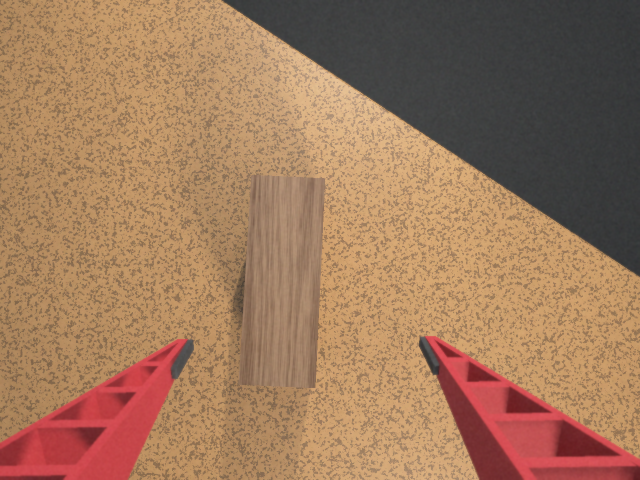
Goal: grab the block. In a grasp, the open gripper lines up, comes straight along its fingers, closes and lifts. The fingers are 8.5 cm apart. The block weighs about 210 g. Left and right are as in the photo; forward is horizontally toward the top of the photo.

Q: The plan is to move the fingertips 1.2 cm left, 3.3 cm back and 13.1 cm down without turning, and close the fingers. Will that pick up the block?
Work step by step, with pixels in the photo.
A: Open fingertips: (234, 355) and (353, 353)
Their height above the table: 1.3 cm
Way in: clear.
The fingers overlap it by 2.7 cm from their tips.
Width at the pads: 4.3 cm
Once gripped, the pads press on it head-on.
Weight: about 210 g
Center of mass: (287, 278)
The pads can hold that.
Answer: Yes.
